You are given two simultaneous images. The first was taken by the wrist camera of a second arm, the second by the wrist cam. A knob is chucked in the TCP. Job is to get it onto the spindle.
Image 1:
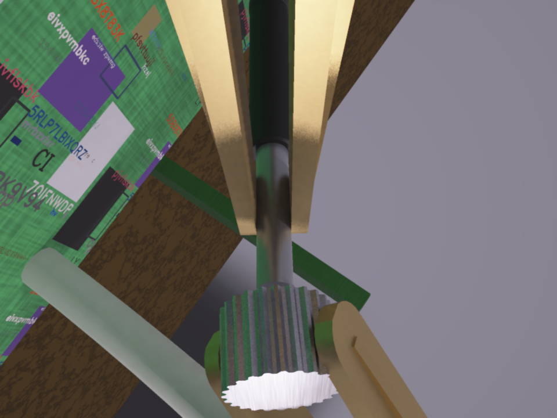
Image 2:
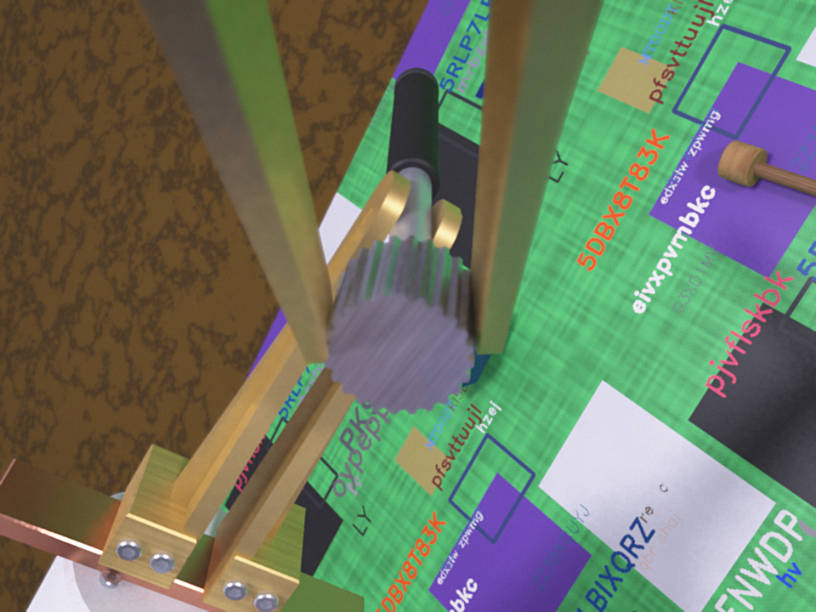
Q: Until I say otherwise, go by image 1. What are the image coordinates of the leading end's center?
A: [275, 310]

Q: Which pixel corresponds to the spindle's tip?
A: [275, 289]

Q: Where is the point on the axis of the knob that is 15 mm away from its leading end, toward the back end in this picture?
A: [281, 378]

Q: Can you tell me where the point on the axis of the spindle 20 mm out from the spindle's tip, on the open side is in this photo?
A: [277, 379]

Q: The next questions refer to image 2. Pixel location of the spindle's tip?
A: [408, 279]

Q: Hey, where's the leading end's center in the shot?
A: [408, 295]

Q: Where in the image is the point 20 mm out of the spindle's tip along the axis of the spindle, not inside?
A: [405, 346]

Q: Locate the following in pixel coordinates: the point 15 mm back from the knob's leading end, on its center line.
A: [399, 346]

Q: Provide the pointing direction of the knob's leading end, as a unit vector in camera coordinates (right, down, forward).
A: [0.09, -0.57, 0.82]

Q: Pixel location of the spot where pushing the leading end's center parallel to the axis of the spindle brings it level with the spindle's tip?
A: [408, 279]

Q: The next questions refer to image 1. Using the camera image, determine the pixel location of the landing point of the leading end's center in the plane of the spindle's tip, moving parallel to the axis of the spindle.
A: [274, 289]

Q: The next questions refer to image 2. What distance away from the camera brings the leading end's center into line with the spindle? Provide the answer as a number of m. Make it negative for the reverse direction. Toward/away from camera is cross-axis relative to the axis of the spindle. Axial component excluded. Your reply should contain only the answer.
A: 0.0000

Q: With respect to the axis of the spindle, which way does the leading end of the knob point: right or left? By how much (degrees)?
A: Right, 4 degrees

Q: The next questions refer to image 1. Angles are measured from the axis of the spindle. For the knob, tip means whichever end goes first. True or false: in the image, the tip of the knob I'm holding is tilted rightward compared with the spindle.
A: False

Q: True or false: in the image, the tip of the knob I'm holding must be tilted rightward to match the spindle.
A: True
